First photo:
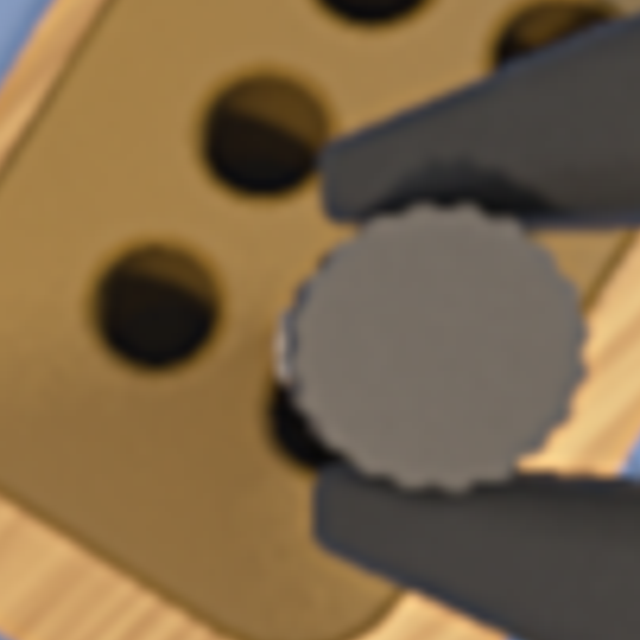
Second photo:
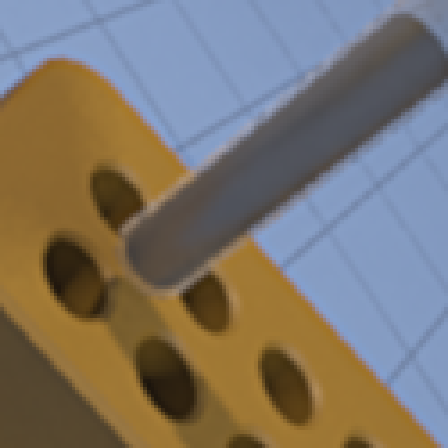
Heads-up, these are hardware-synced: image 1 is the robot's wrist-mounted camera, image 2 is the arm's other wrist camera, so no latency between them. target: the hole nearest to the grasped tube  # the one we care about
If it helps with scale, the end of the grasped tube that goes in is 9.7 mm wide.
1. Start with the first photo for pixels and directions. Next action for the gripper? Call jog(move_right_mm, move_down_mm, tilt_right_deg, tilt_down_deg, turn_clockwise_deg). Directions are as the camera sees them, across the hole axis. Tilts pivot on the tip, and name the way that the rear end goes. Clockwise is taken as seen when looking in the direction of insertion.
jog(-0.2, 4.4, 0, -7, 0)
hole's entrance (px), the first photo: (335, 412)
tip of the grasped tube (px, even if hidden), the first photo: (339, 345)
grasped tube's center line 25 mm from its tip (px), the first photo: (358, 346)
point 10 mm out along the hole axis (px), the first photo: (341, 399)
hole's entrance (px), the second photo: (79, 276)
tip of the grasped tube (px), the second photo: (147, 262)
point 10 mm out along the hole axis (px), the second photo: (135, 239)
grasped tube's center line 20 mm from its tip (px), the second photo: (253, 179)
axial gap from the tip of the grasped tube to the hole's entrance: 0.71 cm
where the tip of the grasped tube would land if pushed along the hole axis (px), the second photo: (107, 287)
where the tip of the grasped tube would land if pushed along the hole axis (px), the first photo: (335, 356)

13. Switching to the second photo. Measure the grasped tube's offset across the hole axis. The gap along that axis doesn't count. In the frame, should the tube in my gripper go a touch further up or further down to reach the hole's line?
up

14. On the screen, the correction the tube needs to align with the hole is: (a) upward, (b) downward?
(a) upward
